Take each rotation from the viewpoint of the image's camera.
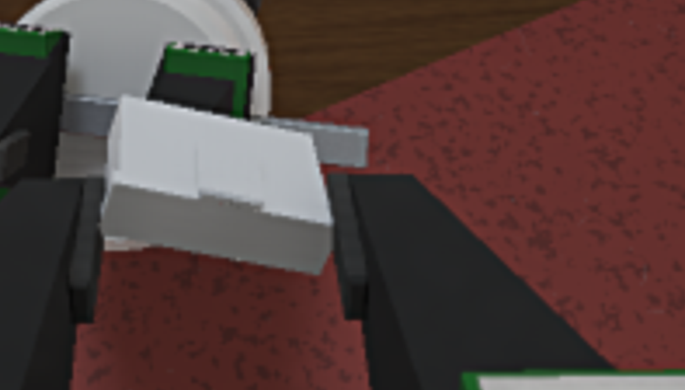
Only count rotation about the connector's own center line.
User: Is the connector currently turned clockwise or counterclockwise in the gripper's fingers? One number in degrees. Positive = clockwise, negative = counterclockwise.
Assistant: 18

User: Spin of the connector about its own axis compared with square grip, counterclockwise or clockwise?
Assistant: Clockwise

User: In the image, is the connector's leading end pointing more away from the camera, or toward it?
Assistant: Away
